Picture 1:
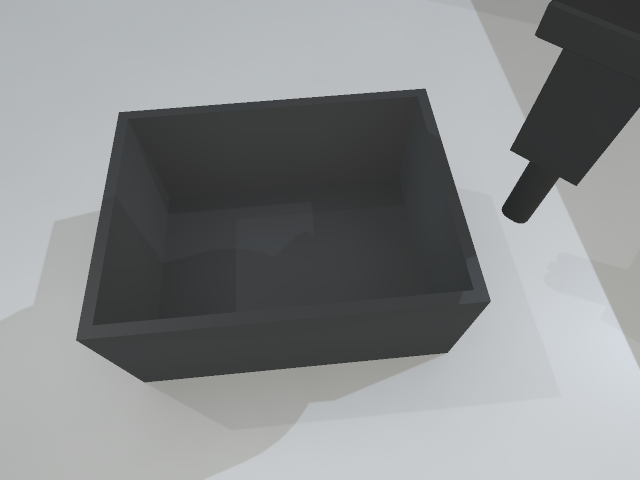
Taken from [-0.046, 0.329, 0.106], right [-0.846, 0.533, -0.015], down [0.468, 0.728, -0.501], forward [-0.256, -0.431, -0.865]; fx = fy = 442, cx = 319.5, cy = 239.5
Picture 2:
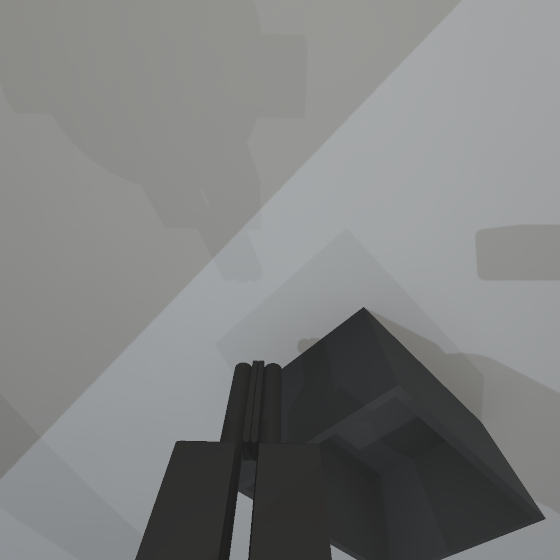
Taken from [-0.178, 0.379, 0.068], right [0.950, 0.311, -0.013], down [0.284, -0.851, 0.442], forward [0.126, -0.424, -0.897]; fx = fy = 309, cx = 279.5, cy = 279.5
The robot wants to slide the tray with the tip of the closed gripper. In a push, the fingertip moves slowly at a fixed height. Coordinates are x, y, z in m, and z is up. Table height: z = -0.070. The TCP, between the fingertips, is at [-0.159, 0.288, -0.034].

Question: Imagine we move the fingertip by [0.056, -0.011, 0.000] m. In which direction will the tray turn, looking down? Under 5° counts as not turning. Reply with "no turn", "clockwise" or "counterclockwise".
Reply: clockwise

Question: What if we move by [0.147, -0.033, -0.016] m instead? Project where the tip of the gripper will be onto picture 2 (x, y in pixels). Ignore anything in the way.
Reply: [488, 454]

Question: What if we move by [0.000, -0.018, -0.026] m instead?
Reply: [252, 359]

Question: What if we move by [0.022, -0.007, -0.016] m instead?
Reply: [300, 367]

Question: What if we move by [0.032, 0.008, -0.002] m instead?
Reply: [334, 371]
